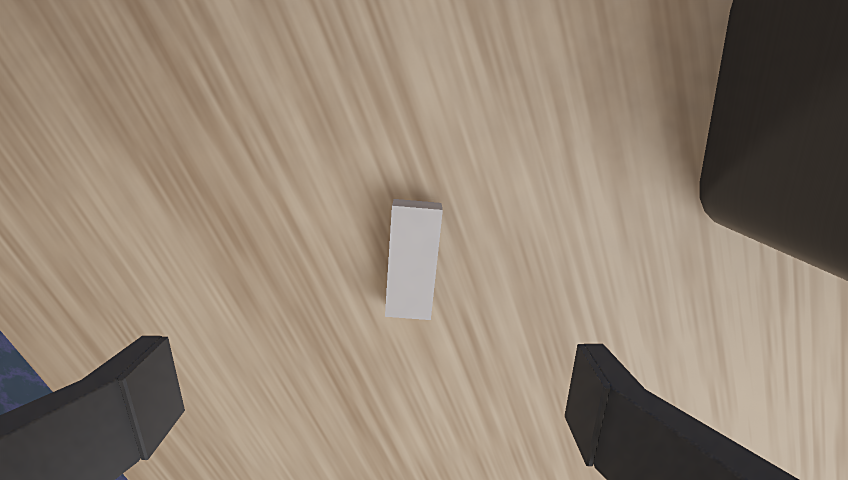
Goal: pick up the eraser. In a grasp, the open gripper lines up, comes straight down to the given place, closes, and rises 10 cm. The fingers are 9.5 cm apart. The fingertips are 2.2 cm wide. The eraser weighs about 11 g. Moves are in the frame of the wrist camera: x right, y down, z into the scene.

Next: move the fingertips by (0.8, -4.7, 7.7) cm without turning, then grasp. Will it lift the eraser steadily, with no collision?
Yes.

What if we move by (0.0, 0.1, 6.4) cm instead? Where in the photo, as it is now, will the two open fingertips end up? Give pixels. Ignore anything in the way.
(275, 321) and (511, 326)

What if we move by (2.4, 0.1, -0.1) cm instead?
(277, 378) and (671, 385)

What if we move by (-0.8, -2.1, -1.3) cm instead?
(101, 295) and (556, 304)

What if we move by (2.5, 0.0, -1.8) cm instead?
(249, 405) and (730, 413)

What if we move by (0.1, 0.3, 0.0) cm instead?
(182, 388) and (574, 394)

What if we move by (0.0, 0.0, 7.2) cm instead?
(283, 315) and (507, 319)

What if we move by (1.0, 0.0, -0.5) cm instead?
(207, 382) and (621, 388)

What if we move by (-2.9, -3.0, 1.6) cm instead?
(107, 248) and (446, 255)
